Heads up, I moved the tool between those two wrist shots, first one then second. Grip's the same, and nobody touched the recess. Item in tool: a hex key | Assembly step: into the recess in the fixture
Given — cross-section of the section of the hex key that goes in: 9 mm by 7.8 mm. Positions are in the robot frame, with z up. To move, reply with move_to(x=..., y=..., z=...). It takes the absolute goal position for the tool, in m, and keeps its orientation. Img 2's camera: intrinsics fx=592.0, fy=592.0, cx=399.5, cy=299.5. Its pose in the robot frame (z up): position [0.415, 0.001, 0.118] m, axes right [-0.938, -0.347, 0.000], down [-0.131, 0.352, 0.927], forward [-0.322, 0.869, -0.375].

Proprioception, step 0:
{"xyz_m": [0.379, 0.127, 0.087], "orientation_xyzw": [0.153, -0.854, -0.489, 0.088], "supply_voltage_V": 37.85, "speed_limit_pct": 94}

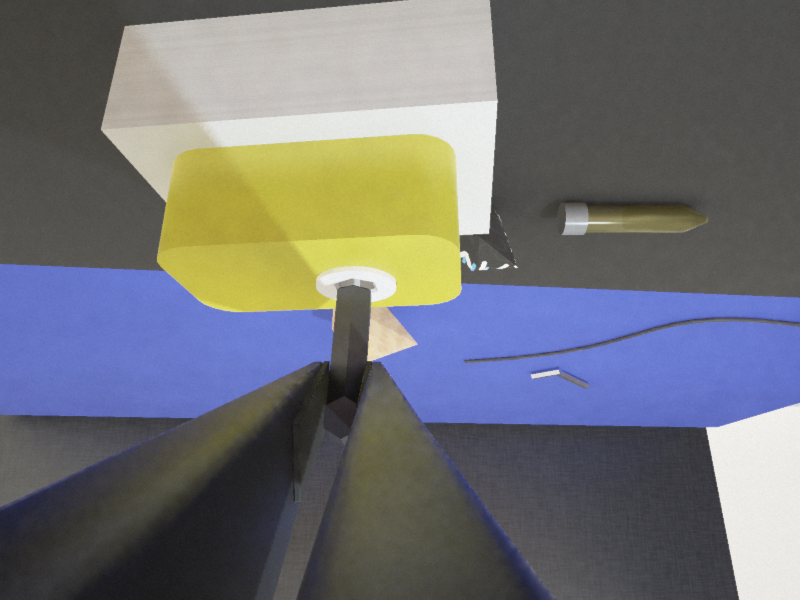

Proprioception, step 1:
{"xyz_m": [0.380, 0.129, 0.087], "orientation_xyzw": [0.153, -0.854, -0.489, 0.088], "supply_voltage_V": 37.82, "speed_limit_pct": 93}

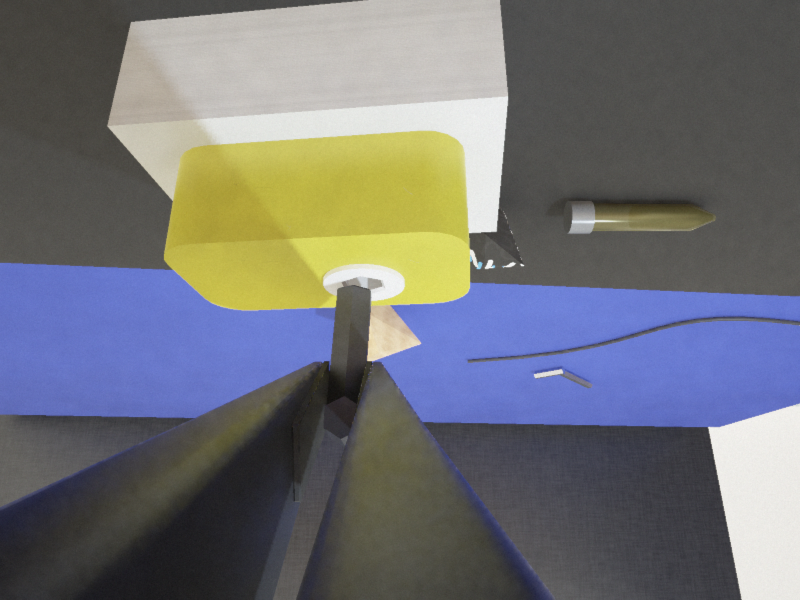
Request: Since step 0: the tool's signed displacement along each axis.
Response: [0.001, 0.002, 0.000]
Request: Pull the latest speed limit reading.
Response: 93%
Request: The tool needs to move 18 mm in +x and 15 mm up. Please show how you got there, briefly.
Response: Now at [0.380, 0.129, 0.087]
Move by [0.018, 0.000, 0.015]
x: 0.380 + 0.018 = 0.398
y: 0.129 + 0.000 = 0.129
z: 0.087 + 0.015 = 0.102
So: move_to(x=0.398, y=0.129, z=0.102)
